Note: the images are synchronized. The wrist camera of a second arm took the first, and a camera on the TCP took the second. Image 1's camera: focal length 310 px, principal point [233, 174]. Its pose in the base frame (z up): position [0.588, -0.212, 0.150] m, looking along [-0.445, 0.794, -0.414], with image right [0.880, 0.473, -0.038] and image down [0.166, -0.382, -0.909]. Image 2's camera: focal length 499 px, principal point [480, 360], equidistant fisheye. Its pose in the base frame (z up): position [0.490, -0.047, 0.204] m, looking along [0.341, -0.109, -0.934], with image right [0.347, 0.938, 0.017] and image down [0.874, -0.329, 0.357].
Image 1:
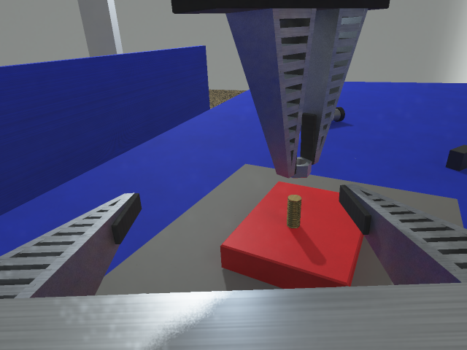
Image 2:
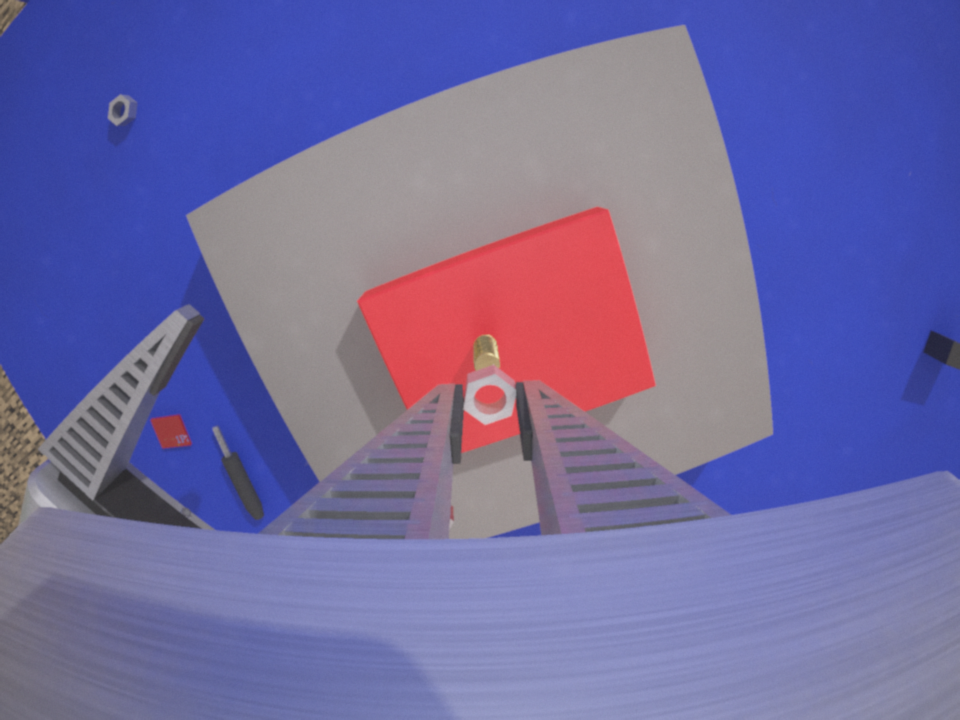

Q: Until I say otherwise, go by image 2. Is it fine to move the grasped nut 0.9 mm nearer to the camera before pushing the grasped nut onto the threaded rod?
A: Yes. It's already straight, so go ahead.
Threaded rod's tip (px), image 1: [294, 197]
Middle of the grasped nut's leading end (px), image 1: [297, 173]
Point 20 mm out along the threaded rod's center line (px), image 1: [296, 164]
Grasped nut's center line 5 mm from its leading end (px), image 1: [297, 164]
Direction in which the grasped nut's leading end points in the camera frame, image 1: [0.02, 0.91, 0.40]
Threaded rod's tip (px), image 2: [486, 365]
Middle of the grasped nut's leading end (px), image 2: [488, 389]
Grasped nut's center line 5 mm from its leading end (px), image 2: [489, 397]
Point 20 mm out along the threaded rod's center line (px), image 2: [489, 393]
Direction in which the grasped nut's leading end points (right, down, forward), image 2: [-0.04, -0.36, 0.93]
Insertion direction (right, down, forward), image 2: [-0.02, -0.36, 0.93]
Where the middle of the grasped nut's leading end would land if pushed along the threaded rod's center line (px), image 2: [487, 368]
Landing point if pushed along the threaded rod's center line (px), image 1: [295, 198]
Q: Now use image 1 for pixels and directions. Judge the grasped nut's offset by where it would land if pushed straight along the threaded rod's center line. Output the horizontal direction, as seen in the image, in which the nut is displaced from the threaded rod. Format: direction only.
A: right
